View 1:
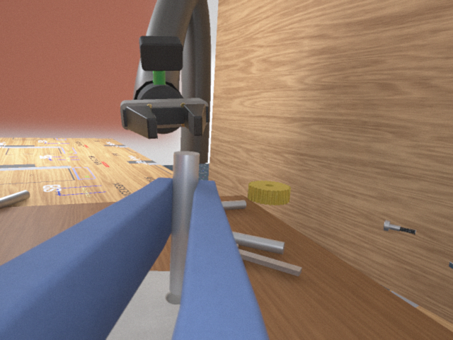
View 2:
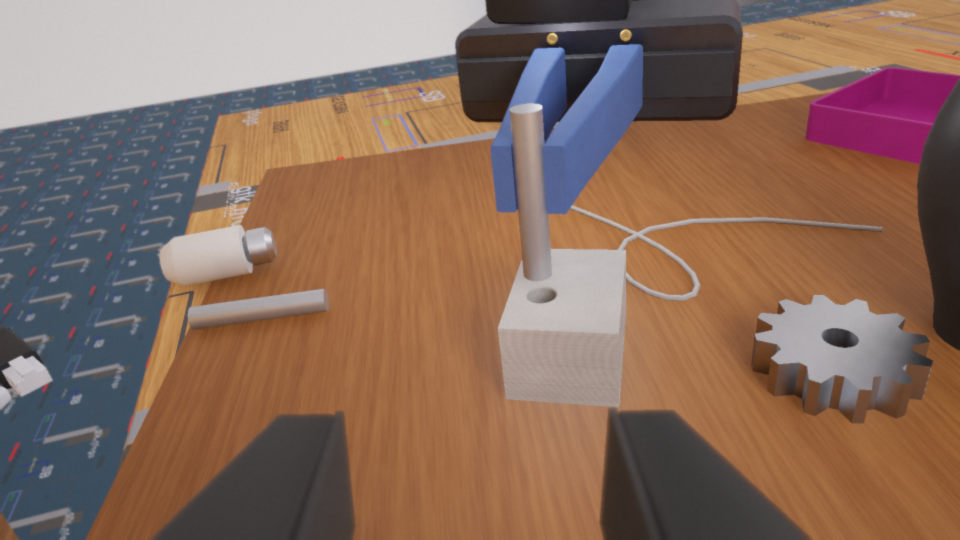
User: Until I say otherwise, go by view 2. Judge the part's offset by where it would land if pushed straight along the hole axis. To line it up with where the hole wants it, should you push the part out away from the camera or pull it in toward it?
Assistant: Pull in
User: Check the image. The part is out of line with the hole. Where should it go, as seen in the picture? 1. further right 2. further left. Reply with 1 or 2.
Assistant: 1
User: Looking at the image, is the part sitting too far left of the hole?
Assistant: Yes
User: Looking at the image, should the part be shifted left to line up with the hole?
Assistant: No
